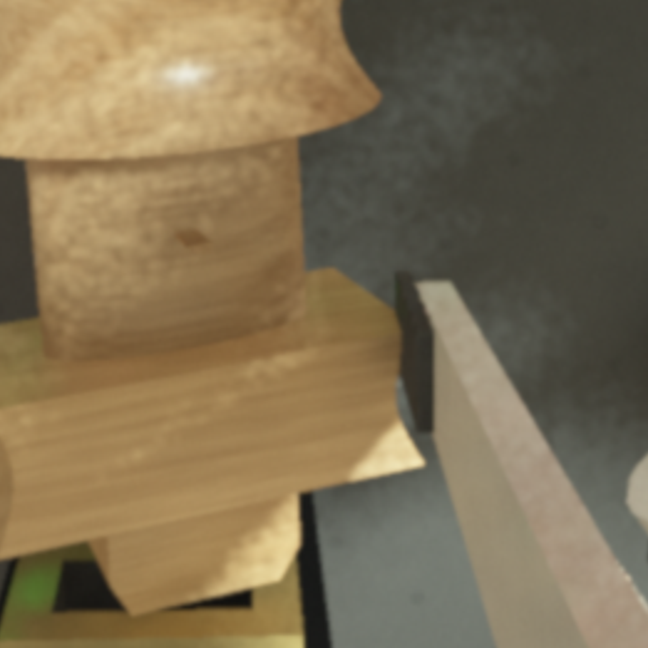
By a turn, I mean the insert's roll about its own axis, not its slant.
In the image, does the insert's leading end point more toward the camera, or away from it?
away

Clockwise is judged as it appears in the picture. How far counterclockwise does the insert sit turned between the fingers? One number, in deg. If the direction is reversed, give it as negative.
19
